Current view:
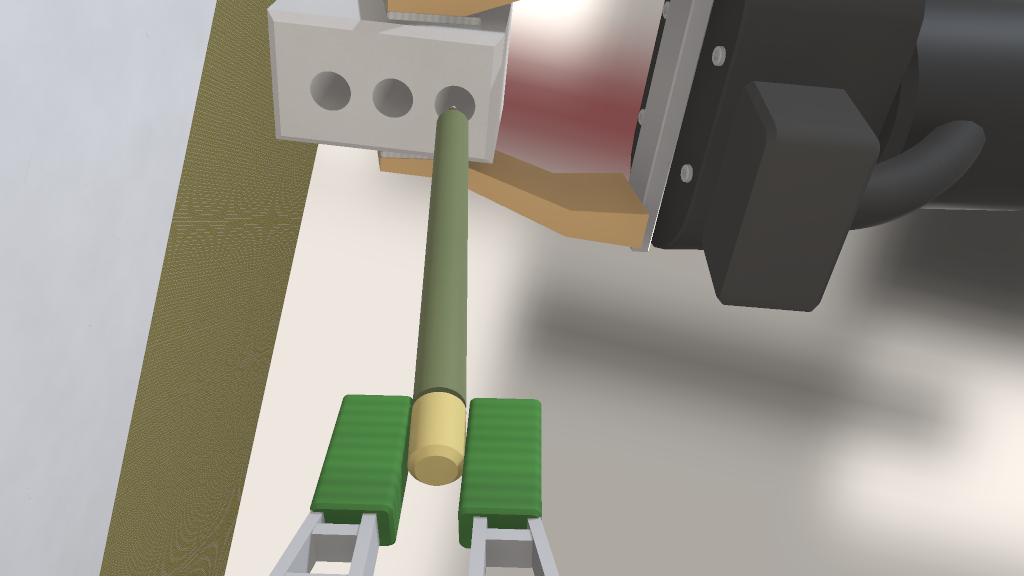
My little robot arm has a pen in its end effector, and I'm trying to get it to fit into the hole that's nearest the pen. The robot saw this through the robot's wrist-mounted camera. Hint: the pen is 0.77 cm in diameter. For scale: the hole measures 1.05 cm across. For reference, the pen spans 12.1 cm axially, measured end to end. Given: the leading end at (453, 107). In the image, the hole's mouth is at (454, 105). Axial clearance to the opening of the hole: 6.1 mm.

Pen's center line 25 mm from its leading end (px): (451, 151)
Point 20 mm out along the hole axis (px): (444, 137)
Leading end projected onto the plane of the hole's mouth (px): (456, 98)
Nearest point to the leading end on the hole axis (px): (452, 114)

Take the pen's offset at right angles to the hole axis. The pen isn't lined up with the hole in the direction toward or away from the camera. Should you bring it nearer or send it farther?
Farther

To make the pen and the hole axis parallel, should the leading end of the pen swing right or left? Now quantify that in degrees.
6° right

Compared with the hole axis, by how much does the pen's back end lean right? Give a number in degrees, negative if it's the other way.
+6
